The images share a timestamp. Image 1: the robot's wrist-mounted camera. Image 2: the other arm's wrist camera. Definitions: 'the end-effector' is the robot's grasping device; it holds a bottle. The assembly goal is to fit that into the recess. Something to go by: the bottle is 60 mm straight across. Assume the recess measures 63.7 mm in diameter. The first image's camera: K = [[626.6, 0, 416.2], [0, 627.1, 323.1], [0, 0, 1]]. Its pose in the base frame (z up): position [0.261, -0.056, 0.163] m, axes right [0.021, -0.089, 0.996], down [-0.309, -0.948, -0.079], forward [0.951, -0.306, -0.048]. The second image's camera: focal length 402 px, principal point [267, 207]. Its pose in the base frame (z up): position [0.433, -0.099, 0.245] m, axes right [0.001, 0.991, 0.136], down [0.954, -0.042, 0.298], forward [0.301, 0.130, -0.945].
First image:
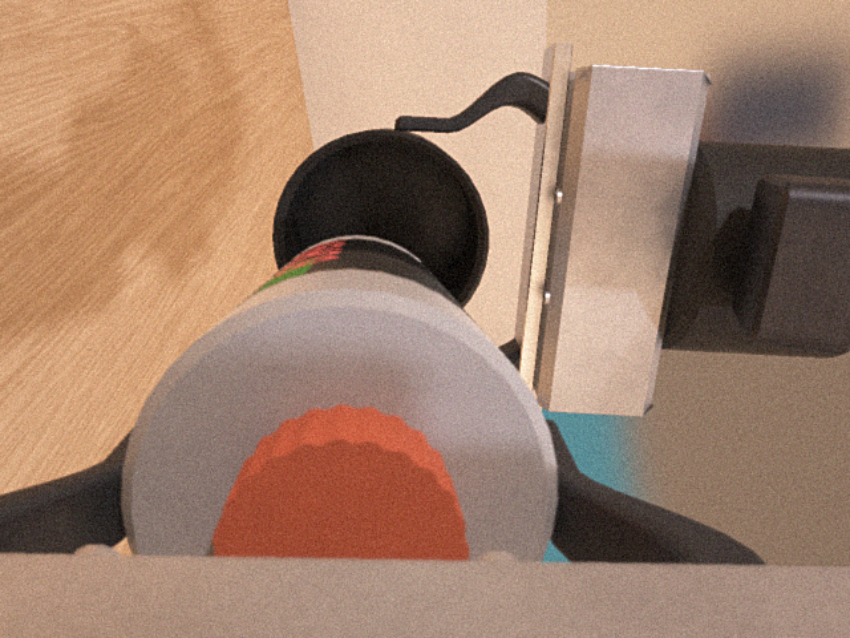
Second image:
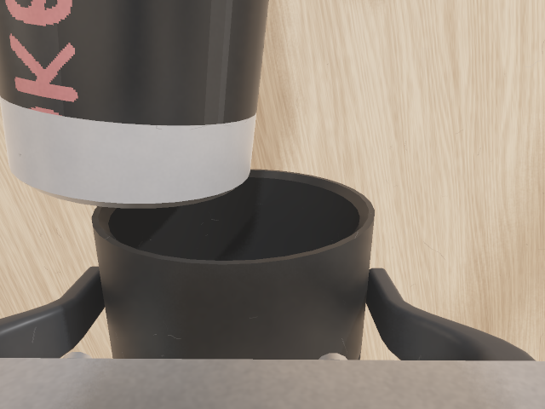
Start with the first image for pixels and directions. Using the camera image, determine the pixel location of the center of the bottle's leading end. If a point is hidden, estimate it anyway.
[357, 327]
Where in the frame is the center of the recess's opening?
[381, 243]
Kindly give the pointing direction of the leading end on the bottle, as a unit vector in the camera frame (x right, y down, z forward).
[-0.08, -0.20, 0.98]
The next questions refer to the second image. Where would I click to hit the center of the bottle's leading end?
[139, 166]
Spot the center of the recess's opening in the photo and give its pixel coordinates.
[236, 201]
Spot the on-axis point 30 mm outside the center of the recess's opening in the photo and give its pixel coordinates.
[233, 82]
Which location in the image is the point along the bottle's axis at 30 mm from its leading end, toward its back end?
[139, 49]
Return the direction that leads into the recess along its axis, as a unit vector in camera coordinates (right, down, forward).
[0.00, 0.94, 0.33]
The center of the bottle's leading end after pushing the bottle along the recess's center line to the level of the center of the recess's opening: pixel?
[142, 193]
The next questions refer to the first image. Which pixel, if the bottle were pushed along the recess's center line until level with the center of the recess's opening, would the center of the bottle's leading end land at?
[358, 320]
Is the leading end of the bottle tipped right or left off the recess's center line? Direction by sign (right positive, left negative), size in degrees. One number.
-4
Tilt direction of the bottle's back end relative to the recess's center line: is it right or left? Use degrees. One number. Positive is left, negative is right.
-4
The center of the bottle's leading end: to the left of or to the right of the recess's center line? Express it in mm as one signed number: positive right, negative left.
-8
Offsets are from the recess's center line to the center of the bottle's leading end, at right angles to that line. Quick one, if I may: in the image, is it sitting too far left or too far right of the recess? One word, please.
left
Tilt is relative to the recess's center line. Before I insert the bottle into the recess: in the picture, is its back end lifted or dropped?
Lifted
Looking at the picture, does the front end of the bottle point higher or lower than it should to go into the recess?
lower
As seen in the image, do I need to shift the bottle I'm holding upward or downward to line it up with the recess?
upward
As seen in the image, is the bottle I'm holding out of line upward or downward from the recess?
downward
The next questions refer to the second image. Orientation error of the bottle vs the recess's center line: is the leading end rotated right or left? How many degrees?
Left, 6°
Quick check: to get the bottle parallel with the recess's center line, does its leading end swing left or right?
Right
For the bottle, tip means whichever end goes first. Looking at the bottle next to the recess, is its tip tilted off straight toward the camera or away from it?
Its tip is tilted off away from the camera.
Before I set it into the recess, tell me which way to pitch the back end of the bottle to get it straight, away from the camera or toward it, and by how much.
Away from the camera by 5°
